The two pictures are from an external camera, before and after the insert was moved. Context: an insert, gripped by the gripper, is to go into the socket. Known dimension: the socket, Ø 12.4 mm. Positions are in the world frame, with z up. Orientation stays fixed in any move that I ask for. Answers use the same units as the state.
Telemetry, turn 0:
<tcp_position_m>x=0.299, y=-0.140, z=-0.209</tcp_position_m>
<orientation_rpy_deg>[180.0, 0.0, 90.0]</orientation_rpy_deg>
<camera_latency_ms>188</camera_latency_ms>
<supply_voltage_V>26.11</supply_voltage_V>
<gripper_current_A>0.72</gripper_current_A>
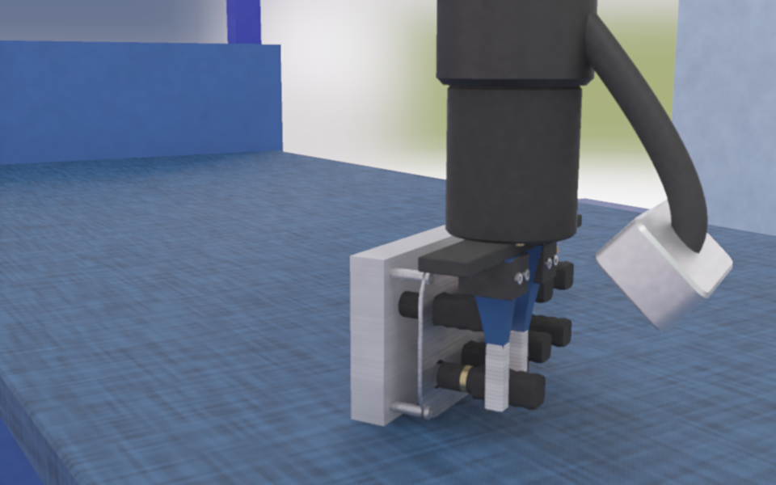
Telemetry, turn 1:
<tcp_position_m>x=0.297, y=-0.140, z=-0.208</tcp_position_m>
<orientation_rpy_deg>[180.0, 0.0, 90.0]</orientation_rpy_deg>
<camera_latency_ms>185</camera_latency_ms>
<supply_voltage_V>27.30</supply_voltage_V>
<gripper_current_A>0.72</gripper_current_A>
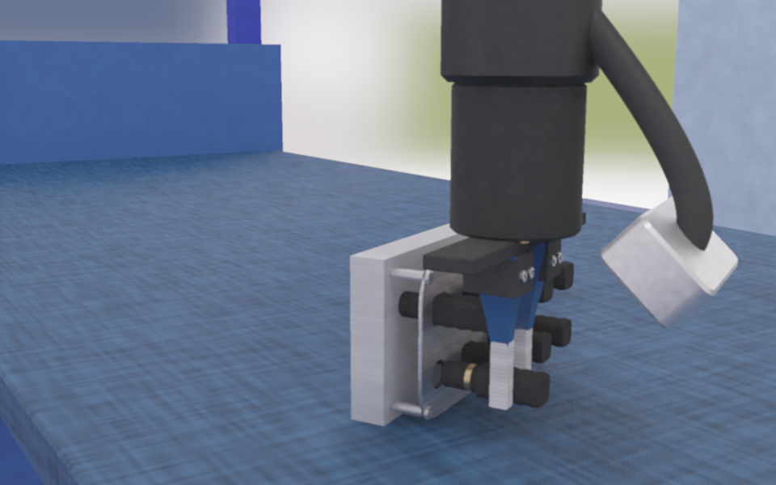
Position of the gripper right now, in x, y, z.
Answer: x=0.297, y=-0.140, z=-0.208
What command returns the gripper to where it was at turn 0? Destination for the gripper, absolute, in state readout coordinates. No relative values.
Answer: x=0.299, y=-0.140, z=-0.209
